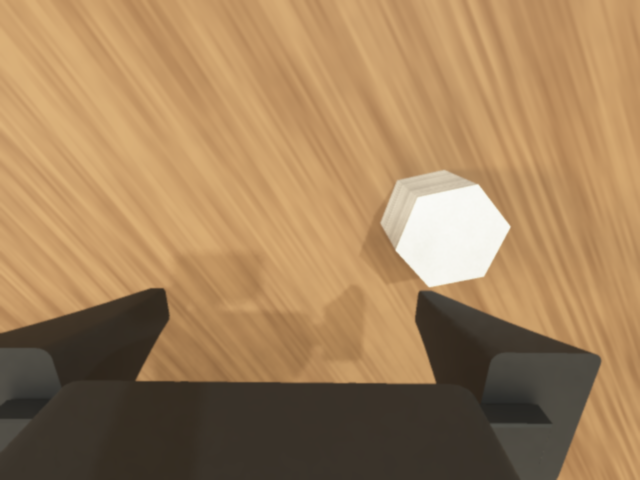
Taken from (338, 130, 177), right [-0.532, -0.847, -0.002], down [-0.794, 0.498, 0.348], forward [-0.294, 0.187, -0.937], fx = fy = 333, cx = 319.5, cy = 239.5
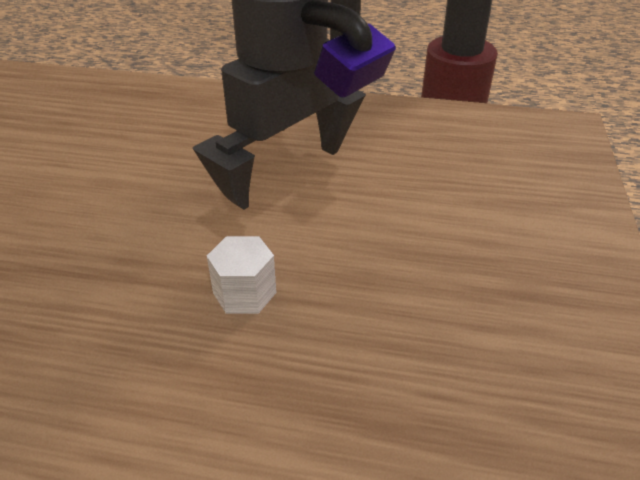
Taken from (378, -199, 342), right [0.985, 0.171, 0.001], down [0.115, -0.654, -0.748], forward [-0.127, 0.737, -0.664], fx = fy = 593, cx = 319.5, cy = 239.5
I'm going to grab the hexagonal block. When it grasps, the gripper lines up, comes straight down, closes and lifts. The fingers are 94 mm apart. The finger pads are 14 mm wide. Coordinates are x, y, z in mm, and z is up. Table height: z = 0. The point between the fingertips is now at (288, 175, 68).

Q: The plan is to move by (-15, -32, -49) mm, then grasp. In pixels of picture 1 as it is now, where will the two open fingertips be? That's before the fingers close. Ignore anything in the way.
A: (276, 245) and (460, 247)

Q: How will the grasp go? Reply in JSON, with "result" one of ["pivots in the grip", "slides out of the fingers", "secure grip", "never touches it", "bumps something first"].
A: {"result": "bumps something first"}

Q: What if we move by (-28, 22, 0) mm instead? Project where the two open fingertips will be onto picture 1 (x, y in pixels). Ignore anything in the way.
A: (173, 378) and (399, 380)

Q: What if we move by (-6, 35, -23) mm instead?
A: (140, 320) and (341, 322)
